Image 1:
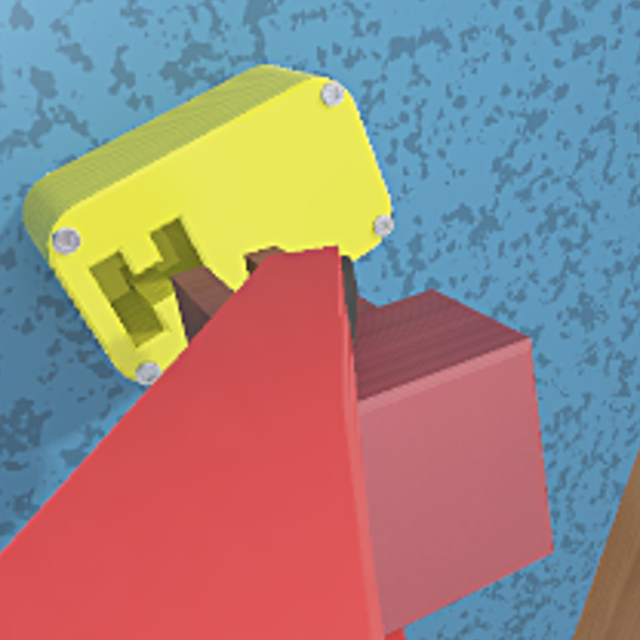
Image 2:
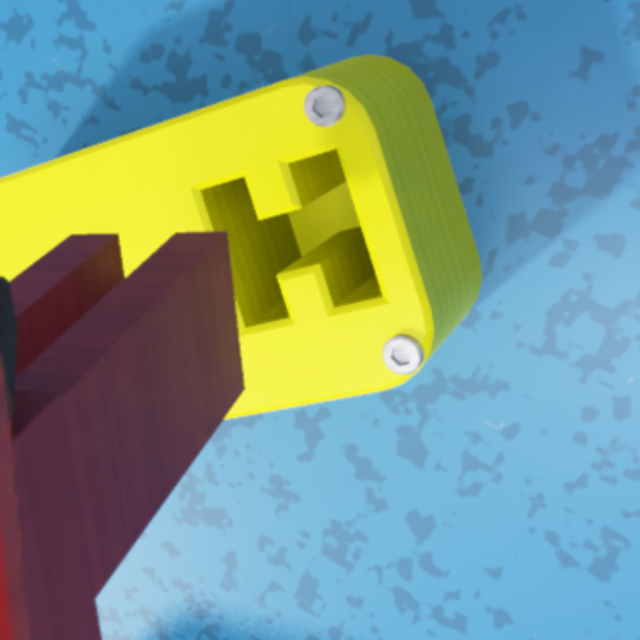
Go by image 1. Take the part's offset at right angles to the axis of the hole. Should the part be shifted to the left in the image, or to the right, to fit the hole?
It should be shifted to the left.
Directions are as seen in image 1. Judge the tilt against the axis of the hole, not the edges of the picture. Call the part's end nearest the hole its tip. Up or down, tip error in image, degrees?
Down 5°
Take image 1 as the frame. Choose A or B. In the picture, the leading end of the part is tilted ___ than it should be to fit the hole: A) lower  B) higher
A
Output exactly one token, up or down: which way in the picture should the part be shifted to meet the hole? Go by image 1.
down
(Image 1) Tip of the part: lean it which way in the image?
Left
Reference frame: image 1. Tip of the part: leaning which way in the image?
Right
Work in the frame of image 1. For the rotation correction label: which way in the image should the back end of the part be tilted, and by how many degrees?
Right, 5°
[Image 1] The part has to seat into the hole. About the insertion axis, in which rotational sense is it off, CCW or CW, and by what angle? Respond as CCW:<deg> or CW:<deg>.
CW:15
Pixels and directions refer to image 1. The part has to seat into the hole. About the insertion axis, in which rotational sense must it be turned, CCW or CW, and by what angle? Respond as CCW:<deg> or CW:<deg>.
CCW:15
